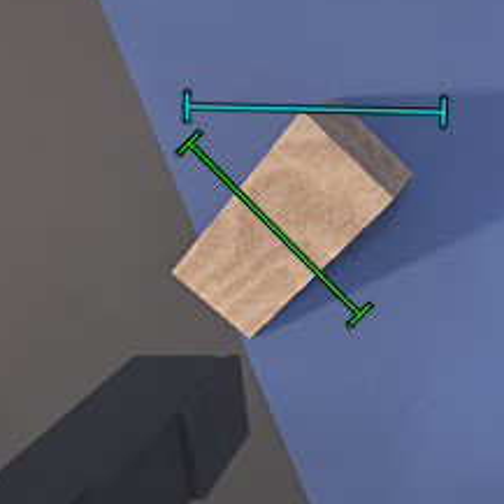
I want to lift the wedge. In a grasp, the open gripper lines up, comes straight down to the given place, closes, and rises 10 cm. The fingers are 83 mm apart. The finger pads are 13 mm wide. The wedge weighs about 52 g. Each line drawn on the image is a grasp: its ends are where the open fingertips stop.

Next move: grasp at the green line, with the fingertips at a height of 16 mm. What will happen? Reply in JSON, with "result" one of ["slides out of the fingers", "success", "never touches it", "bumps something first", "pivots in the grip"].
{"result": "success"}
